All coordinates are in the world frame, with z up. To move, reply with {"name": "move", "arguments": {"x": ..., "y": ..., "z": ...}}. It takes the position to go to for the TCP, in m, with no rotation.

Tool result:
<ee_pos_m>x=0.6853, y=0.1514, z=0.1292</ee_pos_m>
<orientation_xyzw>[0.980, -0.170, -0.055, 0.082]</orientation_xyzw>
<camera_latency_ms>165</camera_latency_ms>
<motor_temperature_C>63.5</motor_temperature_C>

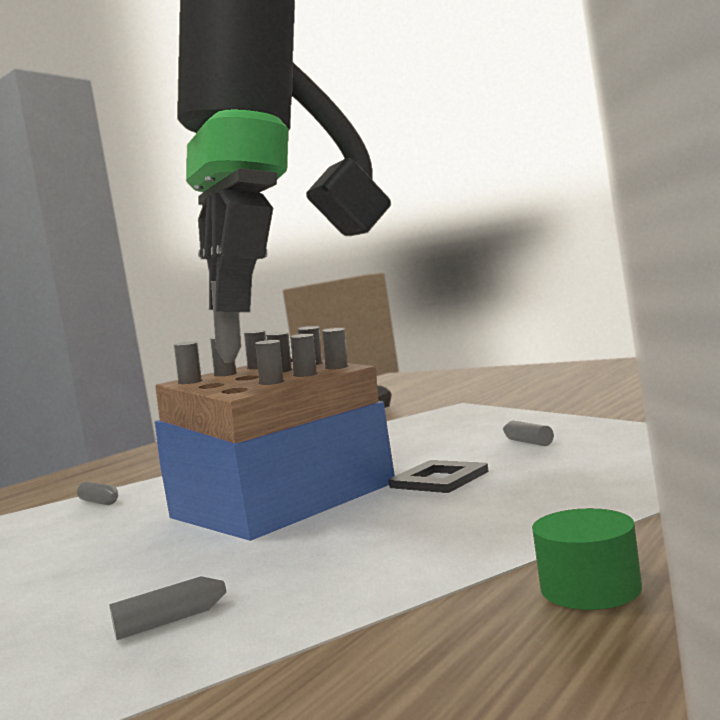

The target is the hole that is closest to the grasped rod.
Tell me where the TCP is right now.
x=0.6853, y=0.1514, z=0.1292

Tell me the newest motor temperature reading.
63.5 C

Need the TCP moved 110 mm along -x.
{"name": "move", "arguments": {"x": 0.5753, "y": 0.1514, "z": 0.1292}}
